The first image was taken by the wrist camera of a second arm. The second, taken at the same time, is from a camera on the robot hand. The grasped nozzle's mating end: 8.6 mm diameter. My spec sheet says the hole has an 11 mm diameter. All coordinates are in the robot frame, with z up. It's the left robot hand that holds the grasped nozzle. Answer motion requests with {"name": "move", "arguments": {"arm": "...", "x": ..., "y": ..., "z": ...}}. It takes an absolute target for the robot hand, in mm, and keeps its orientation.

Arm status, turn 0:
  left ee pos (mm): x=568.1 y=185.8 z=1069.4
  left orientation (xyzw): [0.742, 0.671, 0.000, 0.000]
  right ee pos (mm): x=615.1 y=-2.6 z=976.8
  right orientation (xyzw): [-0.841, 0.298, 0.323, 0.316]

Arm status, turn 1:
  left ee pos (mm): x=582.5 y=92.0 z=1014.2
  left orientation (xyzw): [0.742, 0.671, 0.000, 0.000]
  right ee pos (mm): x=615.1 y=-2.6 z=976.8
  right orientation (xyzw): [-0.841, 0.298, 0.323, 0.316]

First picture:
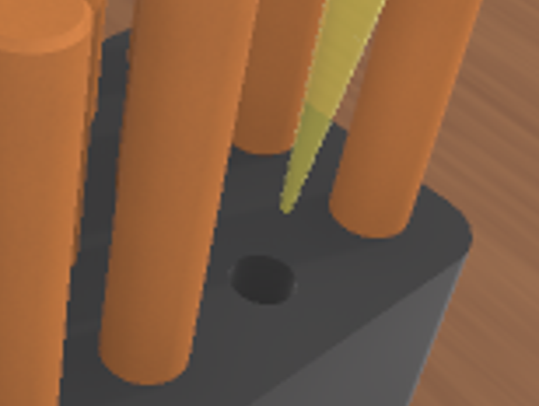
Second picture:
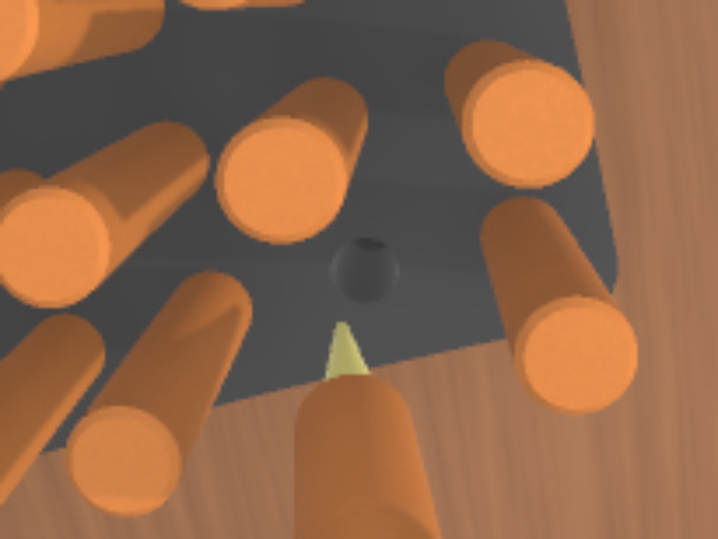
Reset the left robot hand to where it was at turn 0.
{"name": "move", "arguments": {"arm": "left", "x": 568.1, "y": 185.8, "z": 1069.4}}

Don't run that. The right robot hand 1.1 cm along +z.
{"name": "move", "arguments": {"arm": "right", "x": 615.1, "y": -2.6, "z": 987.8}}
